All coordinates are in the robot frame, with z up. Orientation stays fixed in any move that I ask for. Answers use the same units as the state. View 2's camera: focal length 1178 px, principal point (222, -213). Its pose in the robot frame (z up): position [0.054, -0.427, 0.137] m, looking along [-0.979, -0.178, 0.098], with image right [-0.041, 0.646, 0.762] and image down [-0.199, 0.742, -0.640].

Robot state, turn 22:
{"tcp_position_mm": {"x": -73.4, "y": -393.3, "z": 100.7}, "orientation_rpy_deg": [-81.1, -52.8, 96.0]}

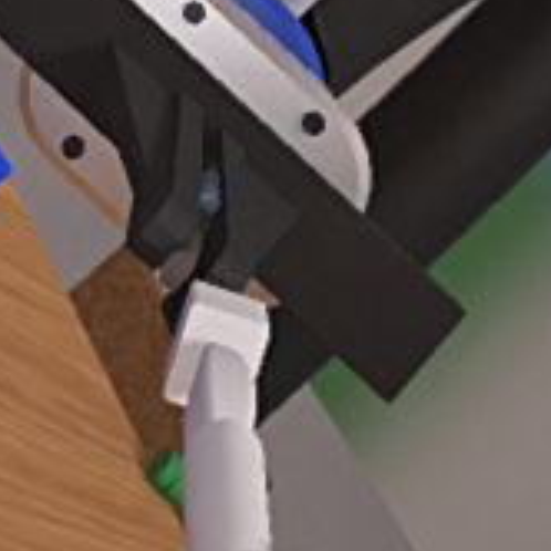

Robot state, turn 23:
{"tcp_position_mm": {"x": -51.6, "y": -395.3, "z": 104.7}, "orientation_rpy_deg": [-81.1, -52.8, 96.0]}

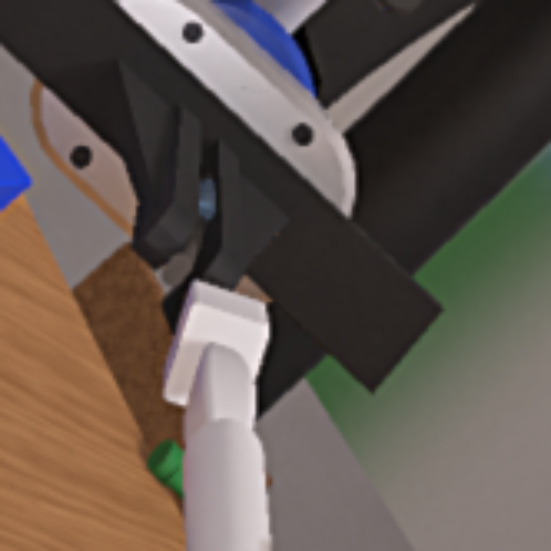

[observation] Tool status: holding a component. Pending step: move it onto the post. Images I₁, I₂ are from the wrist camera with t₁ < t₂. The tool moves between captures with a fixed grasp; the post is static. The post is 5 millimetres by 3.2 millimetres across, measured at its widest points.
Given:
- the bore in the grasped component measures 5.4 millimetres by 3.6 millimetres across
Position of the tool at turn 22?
{"x": -73.4, "y": -393.3, "z": 100.7}
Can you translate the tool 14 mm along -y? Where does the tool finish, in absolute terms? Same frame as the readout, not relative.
{"x": -51.6, "y": -409.3, "z": 104.7}
